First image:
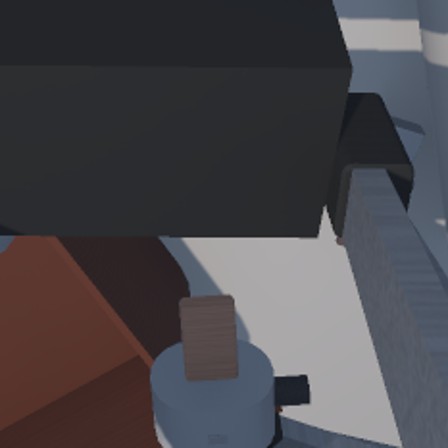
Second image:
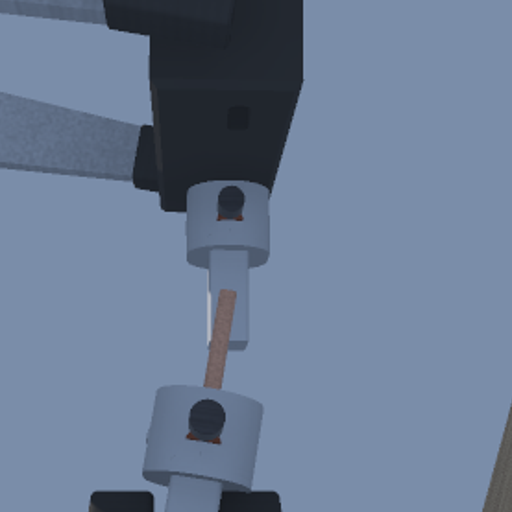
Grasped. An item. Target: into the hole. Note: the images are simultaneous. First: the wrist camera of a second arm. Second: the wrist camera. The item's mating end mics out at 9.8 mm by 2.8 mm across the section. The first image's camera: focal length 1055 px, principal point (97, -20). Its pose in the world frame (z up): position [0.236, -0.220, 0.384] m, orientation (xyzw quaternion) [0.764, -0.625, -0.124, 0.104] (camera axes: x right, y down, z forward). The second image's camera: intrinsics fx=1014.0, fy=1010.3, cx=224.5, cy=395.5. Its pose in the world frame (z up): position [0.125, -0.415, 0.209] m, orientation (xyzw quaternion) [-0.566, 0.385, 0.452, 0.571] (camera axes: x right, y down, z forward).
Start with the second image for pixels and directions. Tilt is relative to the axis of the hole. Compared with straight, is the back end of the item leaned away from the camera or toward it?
Toward the camera
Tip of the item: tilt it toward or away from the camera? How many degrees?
Toward, 7°
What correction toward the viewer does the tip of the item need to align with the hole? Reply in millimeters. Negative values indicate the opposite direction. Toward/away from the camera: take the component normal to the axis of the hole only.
0
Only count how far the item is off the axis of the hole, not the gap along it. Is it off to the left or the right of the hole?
left
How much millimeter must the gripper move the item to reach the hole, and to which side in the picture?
2 mm to the right
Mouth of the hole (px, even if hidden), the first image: (220, 172)
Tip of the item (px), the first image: (206, 301)
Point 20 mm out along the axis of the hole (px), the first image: (210, 254)
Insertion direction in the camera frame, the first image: [0.02, -0.81, -0.59]
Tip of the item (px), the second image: (227, 298)
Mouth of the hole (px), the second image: (238, 118)
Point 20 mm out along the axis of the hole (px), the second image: (238, 236)
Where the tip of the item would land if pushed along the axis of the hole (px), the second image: (227, 118)
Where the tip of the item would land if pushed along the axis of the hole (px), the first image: (221, 180)
